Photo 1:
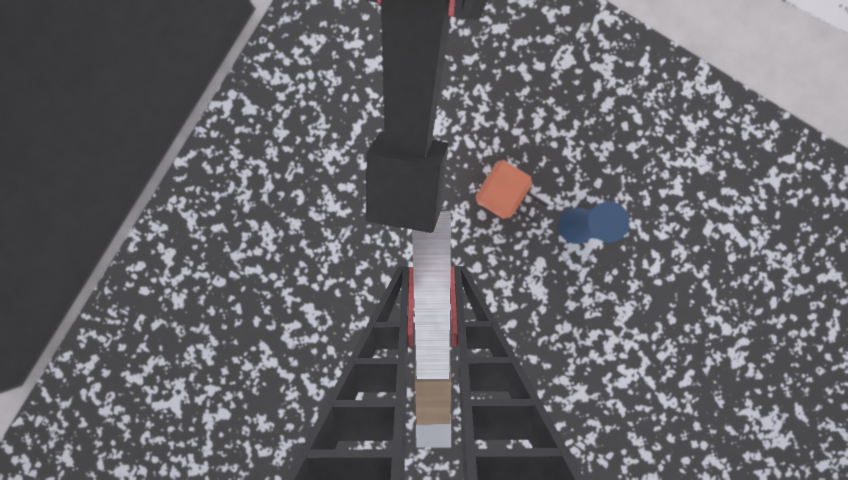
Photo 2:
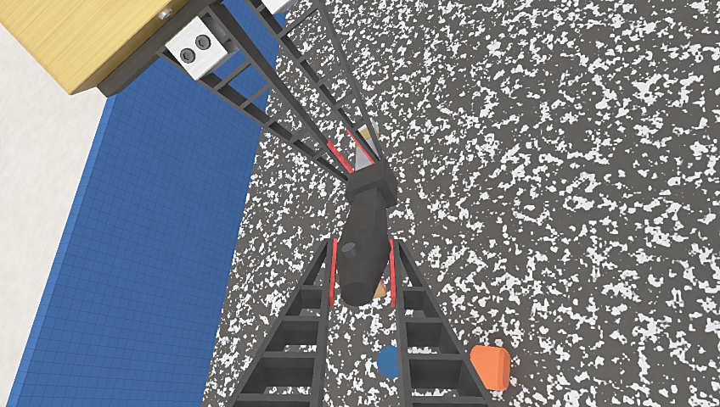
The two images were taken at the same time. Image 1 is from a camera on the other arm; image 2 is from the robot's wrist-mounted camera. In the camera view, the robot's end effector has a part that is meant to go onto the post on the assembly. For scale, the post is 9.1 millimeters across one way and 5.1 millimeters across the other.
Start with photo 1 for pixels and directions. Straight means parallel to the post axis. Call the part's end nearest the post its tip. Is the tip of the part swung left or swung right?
It's swung left.
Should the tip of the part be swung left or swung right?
It should be swung right.
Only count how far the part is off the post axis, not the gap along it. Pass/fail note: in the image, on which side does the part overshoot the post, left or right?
Left
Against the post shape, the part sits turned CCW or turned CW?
CW
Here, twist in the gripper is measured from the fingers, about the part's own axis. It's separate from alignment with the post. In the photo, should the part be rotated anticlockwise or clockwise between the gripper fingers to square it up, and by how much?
It should be rotated 26° clockwise between the fingers.
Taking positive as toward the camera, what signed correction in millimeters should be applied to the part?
-4 mm
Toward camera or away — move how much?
4 mm away from the camera.
